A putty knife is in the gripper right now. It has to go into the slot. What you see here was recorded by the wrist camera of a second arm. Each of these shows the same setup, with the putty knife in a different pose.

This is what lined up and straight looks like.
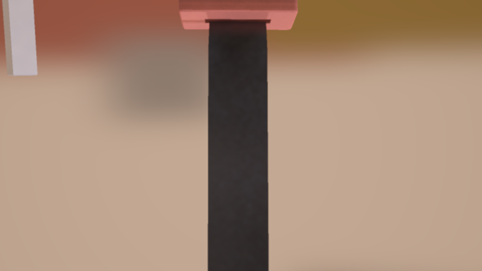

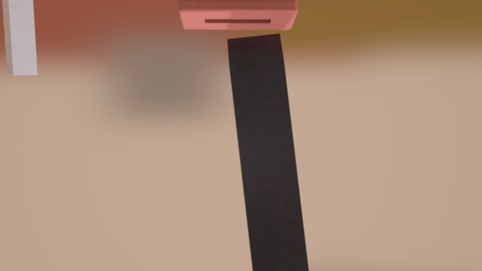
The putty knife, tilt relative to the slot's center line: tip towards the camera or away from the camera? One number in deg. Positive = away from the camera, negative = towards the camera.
-2

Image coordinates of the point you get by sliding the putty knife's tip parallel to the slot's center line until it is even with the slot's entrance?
(253, 33)

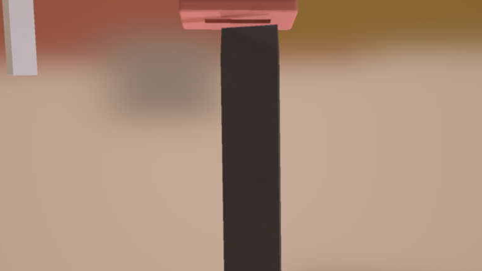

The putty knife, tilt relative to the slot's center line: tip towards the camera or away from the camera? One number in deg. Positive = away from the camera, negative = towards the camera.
-9

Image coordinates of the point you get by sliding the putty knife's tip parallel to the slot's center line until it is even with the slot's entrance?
(249, 16)

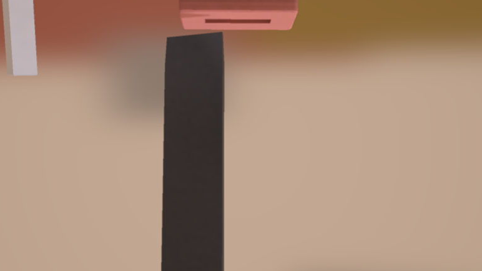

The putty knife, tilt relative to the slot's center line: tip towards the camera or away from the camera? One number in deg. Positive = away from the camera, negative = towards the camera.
4

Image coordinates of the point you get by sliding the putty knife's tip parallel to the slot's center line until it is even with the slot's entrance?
(194, 17)

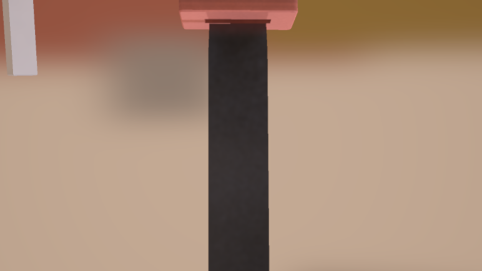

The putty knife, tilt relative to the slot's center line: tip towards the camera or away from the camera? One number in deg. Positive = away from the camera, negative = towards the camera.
0

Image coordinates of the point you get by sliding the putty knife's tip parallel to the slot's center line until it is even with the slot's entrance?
(237, 21)

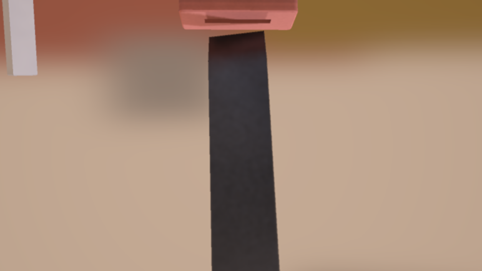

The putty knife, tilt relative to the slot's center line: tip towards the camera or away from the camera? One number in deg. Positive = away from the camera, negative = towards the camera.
17

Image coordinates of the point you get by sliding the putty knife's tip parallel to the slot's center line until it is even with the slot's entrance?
(236, 24)

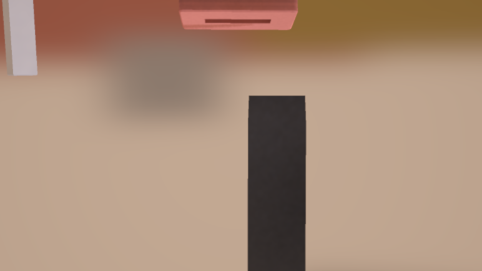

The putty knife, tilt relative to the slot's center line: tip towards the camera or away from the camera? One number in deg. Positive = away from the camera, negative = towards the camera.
-6

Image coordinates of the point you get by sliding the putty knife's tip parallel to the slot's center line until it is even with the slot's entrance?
(276, 24)

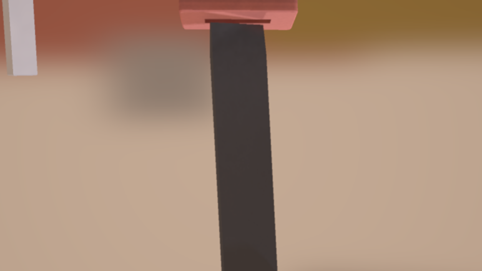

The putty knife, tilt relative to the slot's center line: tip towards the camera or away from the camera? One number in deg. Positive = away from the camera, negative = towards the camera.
-6

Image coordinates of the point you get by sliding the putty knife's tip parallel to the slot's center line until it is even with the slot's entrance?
(237, 16)
